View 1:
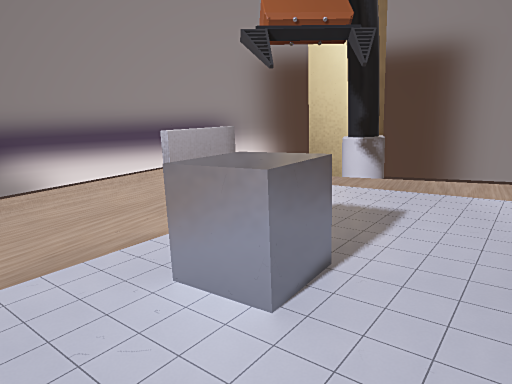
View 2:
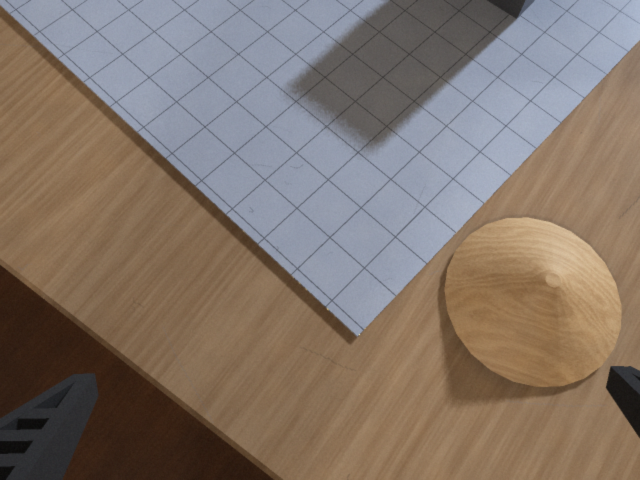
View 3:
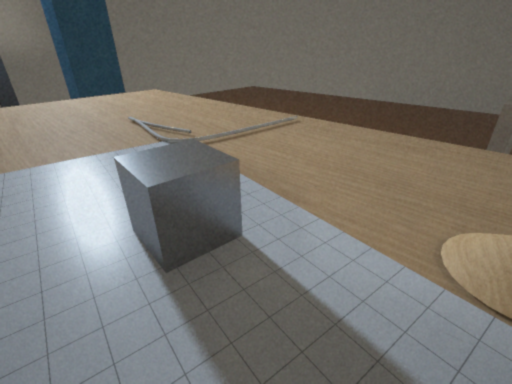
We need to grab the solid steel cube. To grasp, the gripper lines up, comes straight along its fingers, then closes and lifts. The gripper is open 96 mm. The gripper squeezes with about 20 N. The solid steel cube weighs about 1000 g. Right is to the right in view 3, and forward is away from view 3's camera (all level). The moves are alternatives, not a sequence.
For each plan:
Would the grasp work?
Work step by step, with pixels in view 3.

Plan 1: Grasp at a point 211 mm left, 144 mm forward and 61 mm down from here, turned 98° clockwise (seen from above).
Open fingertips: [124, 133] and [274, 145]
Their height above the table: 57 mm
Way in: clear.
Between the pads: nothing. They close 7 mm to the side of it.
Answer: No.

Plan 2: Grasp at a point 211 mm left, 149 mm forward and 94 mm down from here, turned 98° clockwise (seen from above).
Open fingertips: [137, 178] and [273, 194]
Their height above the table: 25 mm
Way in: clear.
The fingers overlap it by 39 mm from their tips.
Width at the pads: 69 mm
Once gripped, the pads press on it head-on.
Weight: about 1000 g
Center of mass: [181, 198]
The pads can hold that.
Answer: Yes.
